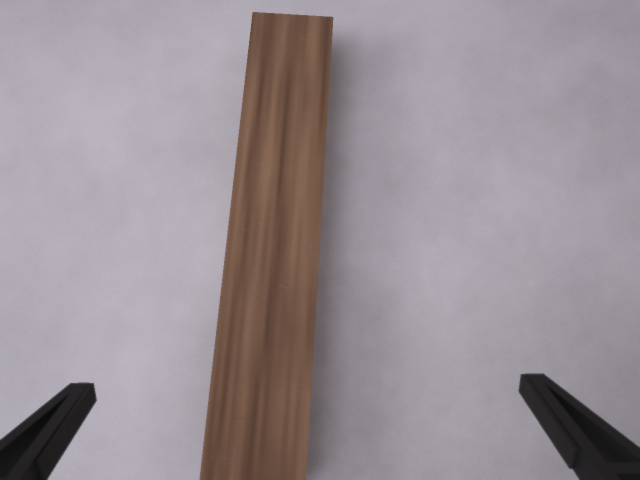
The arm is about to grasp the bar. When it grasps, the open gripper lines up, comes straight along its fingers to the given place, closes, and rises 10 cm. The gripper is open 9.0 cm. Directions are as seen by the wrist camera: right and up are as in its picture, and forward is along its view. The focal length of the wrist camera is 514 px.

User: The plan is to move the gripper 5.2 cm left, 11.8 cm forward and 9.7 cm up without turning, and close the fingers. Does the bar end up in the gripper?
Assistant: No

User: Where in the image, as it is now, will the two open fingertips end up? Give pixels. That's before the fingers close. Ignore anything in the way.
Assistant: [93, 91] and [298, 90]

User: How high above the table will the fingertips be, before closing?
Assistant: 1.7 cm
